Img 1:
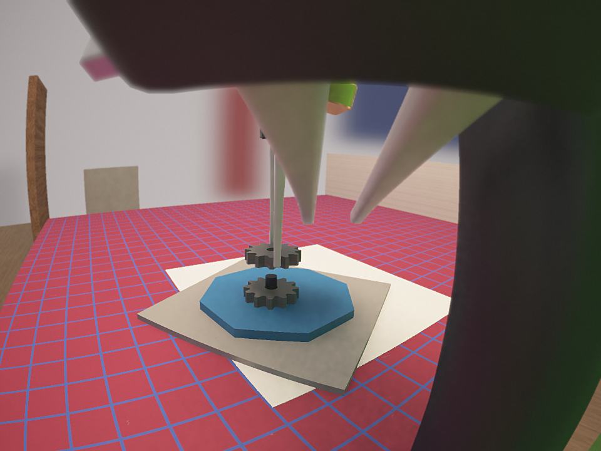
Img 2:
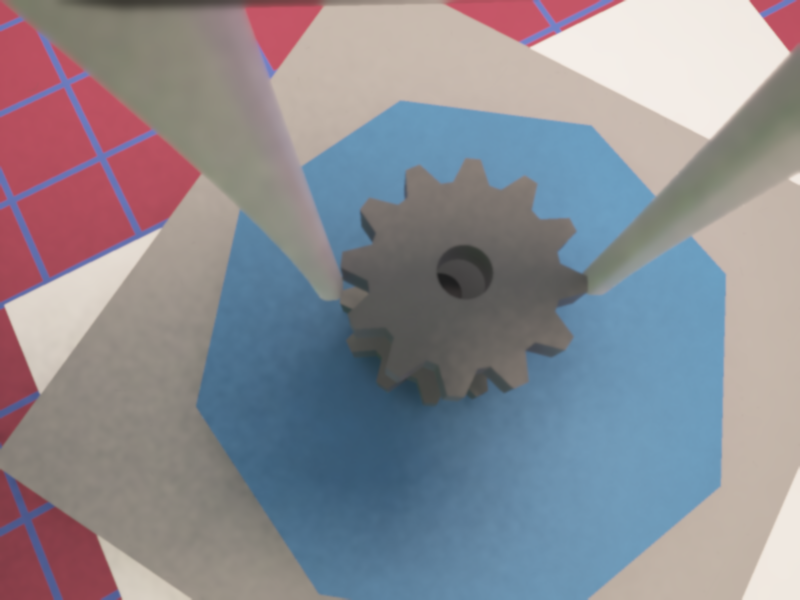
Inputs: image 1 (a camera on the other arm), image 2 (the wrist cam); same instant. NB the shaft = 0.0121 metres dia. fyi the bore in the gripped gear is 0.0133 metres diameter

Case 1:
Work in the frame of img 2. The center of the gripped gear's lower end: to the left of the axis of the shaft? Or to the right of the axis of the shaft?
right
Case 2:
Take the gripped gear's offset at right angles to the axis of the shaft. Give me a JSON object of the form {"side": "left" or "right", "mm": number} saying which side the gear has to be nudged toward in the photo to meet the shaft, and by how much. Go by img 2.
{"side": "left", "mm": 4}
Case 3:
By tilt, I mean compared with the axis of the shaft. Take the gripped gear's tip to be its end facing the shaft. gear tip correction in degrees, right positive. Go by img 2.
2
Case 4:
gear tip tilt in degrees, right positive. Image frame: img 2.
-2
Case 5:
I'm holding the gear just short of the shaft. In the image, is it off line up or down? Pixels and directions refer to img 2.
down
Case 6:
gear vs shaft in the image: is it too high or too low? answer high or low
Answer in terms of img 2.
low
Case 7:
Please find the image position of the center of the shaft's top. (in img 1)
(271, 275)
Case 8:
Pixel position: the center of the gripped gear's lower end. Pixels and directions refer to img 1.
(272, 260)
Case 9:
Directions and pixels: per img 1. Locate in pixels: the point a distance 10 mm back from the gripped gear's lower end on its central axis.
(273, 251)
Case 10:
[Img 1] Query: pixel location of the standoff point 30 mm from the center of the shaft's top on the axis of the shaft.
(271, 248)
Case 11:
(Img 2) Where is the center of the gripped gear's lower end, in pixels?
(458, 284)
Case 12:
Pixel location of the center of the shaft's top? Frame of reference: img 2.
(440, 293)
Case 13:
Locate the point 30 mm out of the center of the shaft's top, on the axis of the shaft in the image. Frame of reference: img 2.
(448, 261)
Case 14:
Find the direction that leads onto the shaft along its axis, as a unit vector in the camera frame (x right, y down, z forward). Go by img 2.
[0.00, 0.24, 0.97]
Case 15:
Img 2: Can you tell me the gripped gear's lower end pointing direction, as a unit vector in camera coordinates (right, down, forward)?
[-0.03, 0.24, 0.97]
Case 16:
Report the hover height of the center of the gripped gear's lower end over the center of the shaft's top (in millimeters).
16 mm
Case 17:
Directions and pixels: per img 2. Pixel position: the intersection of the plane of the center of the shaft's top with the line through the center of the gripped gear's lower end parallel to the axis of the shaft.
(453, 299)
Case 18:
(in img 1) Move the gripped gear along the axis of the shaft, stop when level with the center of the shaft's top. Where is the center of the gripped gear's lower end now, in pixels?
(272, 274)
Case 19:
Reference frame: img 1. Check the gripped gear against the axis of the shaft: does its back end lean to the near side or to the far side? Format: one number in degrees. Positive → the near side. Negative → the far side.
-2
